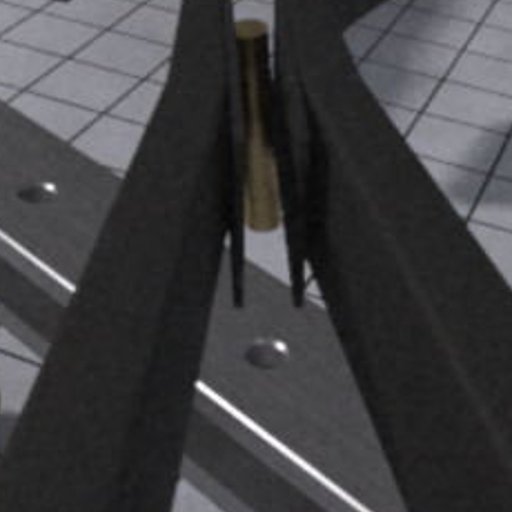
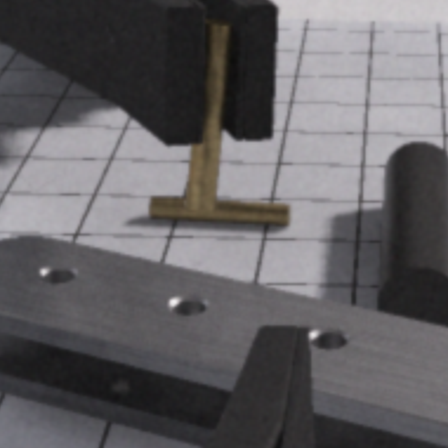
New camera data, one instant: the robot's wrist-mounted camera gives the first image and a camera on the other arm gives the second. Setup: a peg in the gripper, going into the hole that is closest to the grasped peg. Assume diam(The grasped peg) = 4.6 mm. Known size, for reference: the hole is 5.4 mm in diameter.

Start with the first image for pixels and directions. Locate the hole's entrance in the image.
(265, 353)
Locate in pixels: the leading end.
(263, 221)
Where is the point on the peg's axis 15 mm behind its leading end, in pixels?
(255, 121)
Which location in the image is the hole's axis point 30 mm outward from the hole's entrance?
(290, 149)
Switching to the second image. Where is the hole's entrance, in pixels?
(188, 305)
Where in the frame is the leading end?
(200, 206)
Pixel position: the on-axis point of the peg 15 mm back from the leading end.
(209, 109)
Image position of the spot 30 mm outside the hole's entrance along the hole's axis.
(179, 128)
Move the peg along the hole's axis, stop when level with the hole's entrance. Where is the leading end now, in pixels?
(205, 310)
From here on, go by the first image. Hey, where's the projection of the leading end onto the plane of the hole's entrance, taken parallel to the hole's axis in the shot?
(249, 340)
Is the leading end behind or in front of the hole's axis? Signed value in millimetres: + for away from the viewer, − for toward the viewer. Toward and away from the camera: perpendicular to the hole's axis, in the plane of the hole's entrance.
2.2
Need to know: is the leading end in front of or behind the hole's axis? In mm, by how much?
2.2 mm behind
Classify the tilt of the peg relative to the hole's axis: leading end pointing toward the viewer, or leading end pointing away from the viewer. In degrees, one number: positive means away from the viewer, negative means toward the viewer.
6
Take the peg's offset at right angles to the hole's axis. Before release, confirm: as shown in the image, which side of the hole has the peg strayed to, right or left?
Left
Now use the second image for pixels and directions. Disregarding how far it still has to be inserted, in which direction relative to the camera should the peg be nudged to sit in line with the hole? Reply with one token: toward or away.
away
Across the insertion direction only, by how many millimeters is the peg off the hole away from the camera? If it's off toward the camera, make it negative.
-1.9 mm
